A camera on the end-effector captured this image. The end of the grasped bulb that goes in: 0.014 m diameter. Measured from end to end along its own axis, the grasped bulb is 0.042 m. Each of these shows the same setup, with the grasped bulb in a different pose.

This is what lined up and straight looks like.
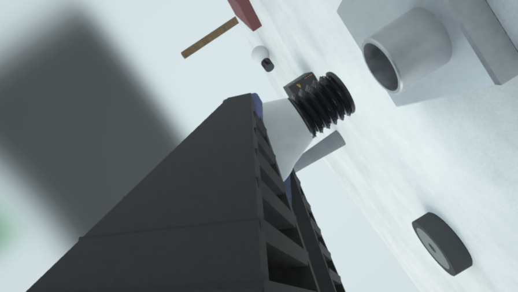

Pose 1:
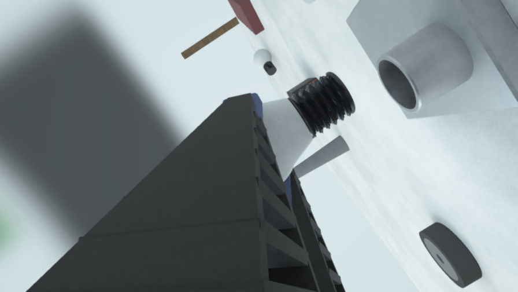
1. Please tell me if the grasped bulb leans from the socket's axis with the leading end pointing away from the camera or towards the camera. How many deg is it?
0 deg

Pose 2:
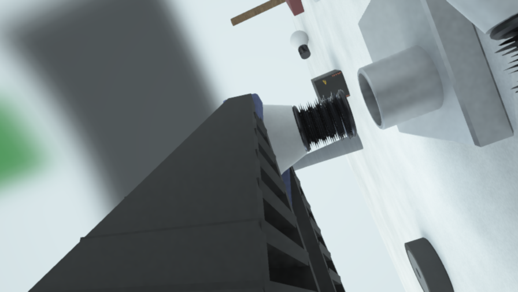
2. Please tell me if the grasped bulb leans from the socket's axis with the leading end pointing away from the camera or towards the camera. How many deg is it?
Towards, 1 deg

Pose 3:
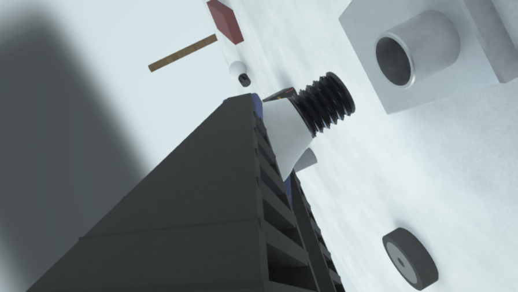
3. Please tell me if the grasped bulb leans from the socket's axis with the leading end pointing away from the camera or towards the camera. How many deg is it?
Towards, 8 deg

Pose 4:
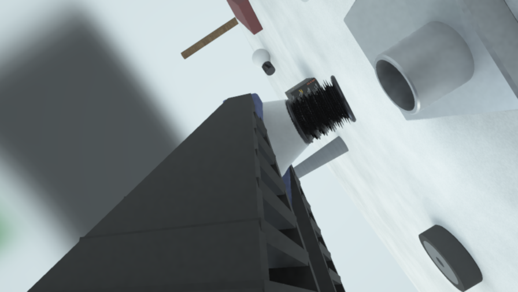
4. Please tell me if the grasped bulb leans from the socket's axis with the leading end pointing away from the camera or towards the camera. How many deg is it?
Towards, 14 deg

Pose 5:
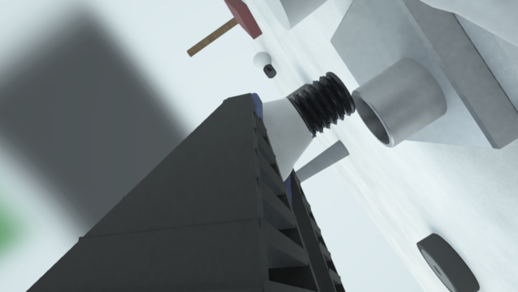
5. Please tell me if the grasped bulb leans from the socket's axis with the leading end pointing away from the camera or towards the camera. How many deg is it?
Away, 2 deg

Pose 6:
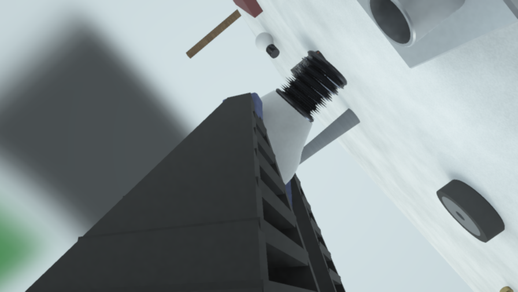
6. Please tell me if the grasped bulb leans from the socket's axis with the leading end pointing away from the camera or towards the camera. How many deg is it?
Towards, 4 deg

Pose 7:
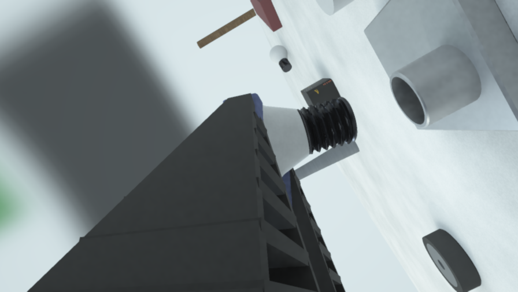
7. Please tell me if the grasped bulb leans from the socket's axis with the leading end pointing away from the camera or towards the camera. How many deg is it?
Away, 8 deg
